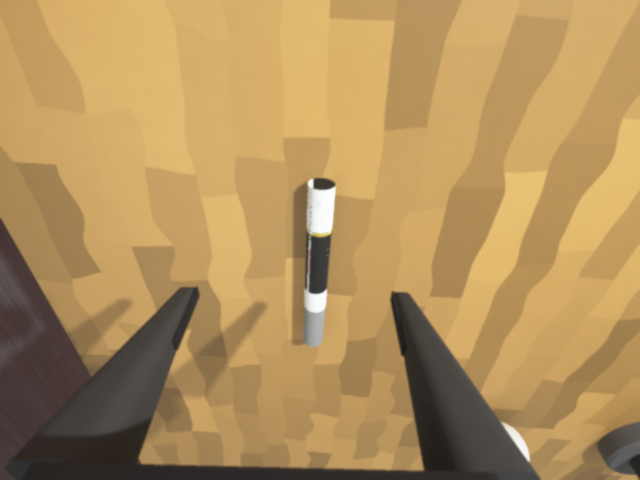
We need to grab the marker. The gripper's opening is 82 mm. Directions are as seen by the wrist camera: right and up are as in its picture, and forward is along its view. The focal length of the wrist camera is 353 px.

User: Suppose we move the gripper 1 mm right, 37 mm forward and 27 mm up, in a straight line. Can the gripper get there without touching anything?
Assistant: Yes

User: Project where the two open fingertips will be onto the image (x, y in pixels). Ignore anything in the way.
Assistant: (224, 230) and (378, 233)

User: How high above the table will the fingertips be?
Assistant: 39 mm
